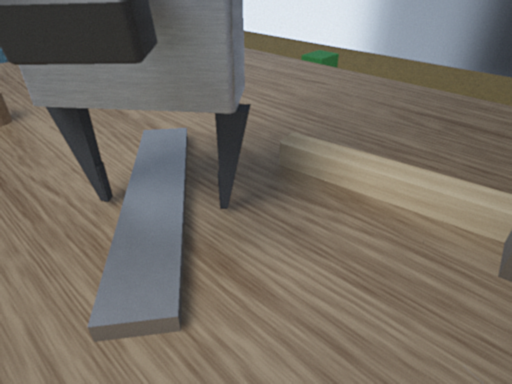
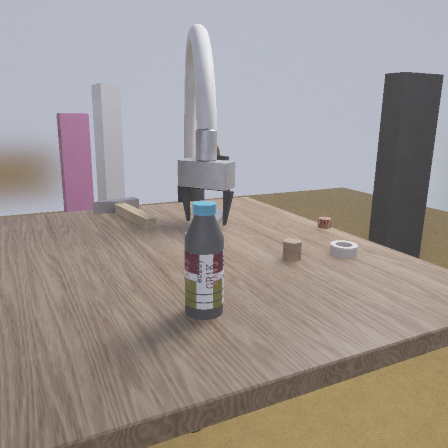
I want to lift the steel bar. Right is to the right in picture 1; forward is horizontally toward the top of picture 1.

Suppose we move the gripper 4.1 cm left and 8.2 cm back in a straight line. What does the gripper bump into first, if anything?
The steel bar
